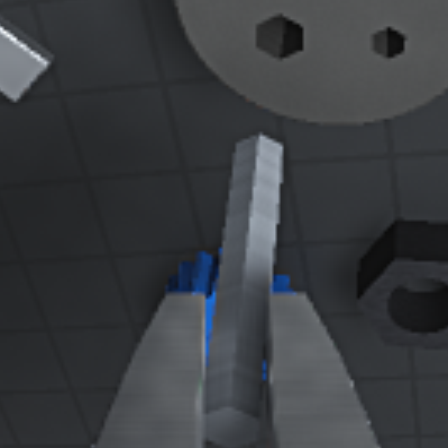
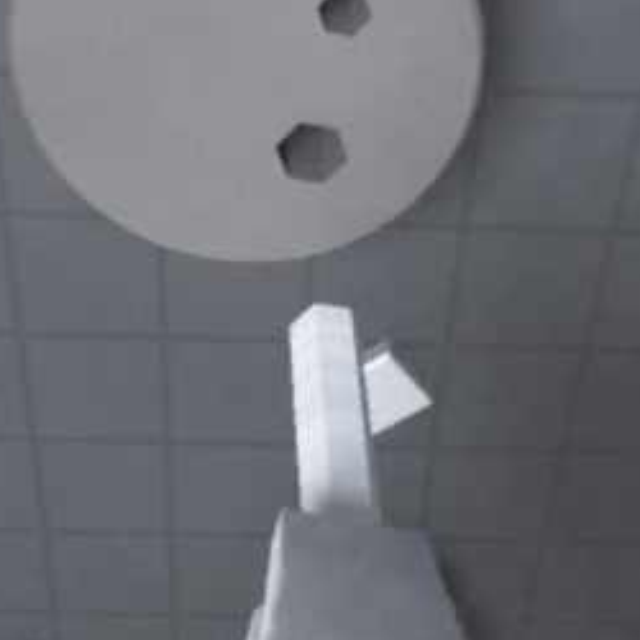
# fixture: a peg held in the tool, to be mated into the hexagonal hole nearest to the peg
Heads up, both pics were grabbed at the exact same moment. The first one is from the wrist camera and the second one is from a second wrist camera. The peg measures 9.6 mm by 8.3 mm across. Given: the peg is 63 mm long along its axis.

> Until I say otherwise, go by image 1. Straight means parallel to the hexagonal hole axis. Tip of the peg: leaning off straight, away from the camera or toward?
Toward
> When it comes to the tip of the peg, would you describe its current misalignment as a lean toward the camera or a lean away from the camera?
Toward
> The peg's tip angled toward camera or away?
toward
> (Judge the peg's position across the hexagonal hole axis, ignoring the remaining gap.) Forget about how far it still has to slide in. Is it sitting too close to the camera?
No
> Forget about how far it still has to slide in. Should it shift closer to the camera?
Yes
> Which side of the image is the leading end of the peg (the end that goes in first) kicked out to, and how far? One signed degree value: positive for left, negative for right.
2°
